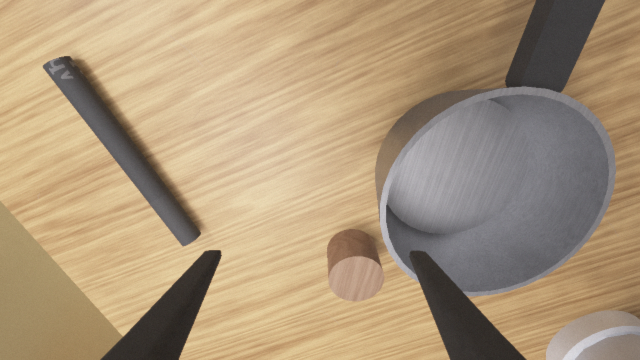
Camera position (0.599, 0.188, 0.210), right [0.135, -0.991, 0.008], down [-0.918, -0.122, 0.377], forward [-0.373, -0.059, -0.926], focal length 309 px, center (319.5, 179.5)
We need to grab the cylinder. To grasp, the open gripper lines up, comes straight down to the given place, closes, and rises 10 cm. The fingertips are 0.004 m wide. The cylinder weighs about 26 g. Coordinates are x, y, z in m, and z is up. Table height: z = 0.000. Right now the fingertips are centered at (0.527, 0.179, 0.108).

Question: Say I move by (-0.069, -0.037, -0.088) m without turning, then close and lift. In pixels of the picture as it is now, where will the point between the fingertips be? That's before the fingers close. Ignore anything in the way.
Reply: (352, 264)

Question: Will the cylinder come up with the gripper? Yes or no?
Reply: Yes

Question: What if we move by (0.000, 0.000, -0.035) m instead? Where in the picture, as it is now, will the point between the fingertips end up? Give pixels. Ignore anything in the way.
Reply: (316, 211)

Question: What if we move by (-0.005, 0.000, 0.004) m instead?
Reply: (314, 270)

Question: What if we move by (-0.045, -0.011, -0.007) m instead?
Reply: (326, 325)

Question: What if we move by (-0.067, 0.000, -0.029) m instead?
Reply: (300, 322)

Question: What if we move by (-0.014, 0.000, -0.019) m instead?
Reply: (312, 252)

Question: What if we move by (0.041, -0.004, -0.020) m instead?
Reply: (339, 140)

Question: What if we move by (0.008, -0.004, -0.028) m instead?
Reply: (327, 204)

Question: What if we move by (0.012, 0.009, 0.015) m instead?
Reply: (292, 247)
